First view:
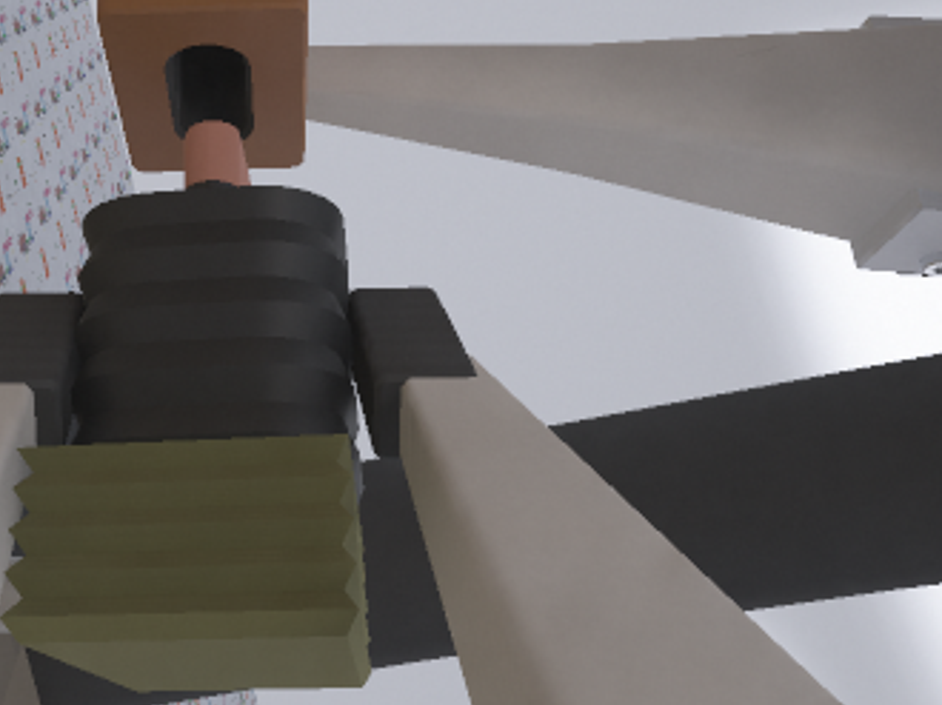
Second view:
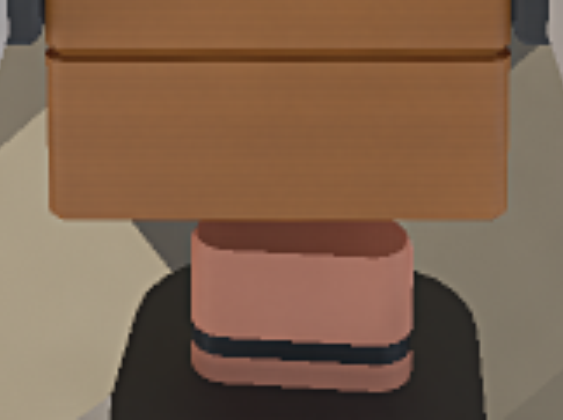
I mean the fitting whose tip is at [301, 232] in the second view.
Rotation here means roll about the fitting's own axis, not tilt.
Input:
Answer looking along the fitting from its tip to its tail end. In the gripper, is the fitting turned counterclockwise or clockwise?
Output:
clockwise
